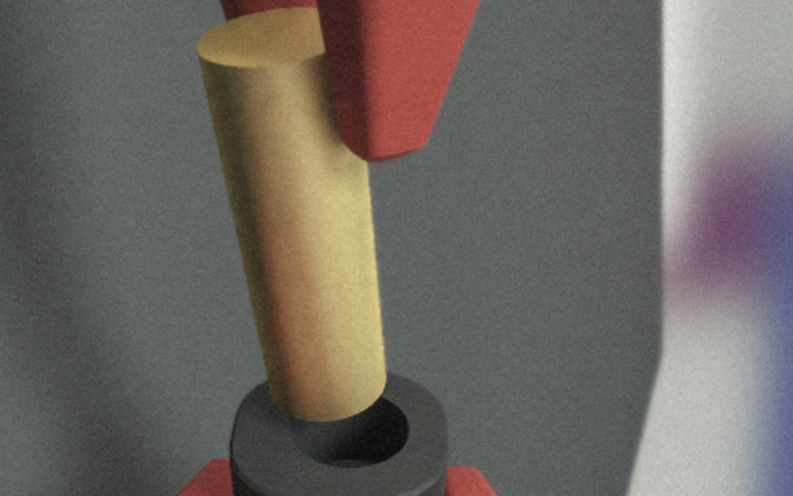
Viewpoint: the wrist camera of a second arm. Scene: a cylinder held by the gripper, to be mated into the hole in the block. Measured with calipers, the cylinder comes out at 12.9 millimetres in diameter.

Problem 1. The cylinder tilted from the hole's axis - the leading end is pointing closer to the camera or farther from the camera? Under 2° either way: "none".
Farther
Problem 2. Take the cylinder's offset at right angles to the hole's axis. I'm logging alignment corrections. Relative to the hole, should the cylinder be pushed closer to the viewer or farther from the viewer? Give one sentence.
It should be pushed closer to the viewer.
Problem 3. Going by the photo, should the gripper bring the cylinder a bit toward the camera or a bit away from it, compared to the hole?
A bit toward the camera, 3 mm.
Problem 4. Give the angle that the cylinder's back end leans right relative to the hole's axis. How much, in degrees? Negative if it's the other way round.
-6
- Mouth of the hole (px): (349, 427)
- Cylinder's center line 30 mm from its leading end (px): (287, 113)
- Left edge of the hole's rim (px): (289, 427)
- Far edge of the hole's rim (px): (349, 391)
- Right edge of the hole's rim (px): (409, 427)
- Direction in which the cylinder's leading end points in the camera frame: [0.10, 0.70, 0.70]
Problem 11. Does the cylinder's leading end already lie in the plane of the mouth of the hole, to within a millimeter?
No
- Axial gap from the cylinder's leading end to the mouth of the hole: 4 mm
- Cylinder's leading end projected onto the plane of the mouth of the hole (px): (328, 409)
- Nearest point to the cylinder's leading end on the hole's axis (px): (349, 400)
